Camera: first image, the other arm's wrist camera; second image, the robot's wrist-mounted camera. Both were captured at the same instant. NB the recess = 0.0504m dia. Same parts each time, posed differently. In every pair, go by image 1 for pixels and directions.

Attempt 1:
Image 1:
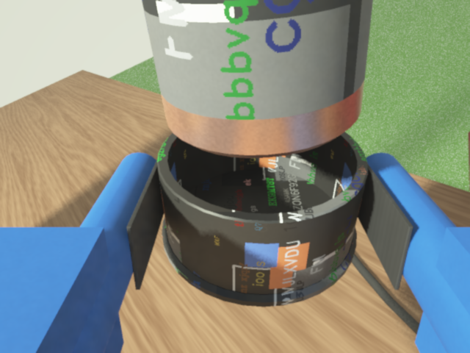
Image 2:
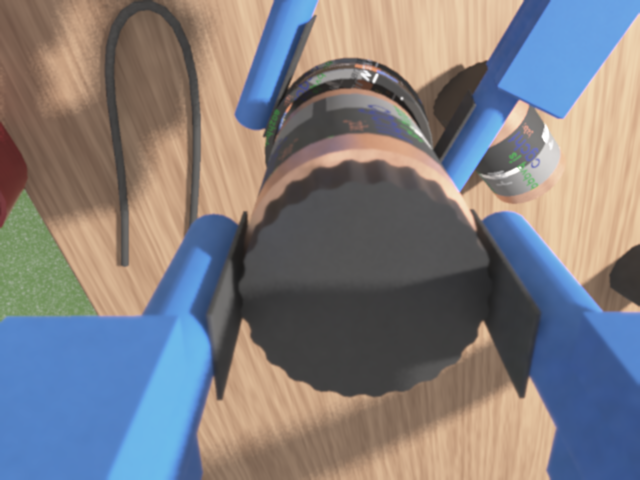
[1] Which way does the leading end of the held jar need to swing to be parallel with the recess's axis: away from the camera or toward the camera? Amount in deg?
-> 1° away

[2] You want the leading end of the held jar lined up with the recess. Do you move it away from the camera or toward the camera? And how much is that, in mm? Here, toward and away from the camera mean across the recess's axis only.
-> 0.6 mm away

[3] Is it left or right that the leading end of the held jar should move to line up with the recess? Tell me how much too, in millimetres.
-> 0.3 mm right

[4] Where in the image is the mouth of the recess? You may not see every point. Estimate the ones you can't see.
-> (261, 152)

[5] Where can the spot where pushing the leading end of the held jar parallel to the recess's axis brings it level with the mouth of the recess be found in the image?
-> (260, 153)

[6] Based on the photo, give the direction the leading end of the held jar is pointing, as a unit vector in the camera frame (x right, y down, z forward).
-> [0.08, 0.82, 0.56]

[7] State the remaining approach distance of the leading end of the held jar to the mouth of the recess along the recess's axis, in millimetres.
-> 12.3 mm

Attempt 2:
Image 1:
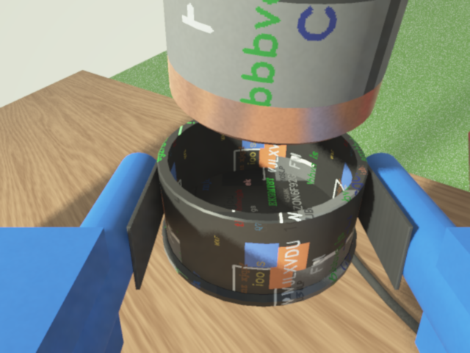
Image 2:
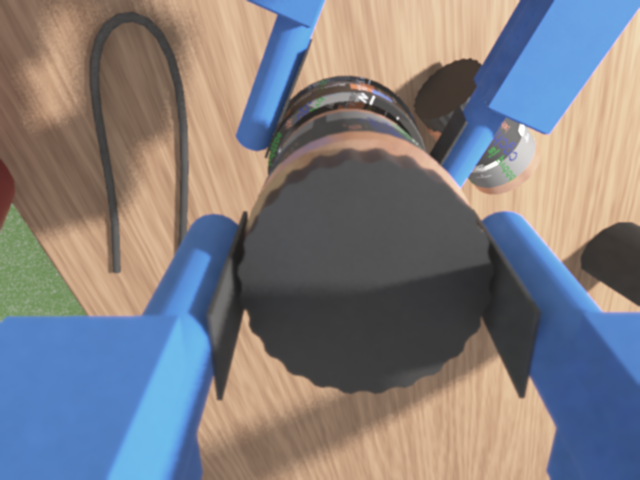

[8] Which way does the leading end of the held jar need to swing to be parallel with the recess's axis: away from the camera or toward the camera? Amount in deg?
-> 6° toward

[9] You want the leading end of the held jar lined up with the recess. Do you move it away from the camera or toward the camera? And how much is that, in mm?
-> 2.0 mm away

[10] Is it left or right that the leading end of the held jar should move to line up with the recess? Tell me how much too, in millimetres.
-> 1.7 mm left

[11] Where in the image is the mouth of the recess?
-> (261, 152)

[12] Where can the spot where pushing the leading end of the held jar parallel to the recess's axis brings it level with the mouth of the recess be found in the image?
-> (267, 156)

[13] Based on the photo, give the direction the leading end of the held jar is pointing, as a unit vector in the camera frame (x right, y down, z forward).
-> [-0.04, 0.75, 0.66]

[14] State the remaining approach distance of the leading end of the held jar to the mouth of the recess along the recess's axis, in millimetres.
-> 18.8 mm
